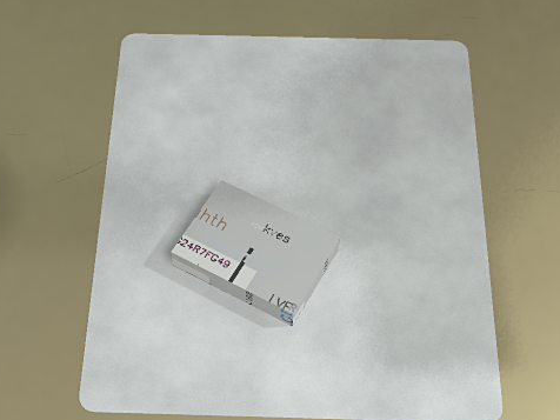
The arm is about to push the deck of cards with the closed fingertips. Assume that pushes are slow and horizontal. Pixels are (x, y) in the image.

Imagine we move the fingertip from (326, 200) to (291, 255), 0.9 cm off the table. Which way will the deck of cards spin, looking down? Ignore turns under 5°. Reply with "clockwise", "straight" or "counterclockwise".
clockwise
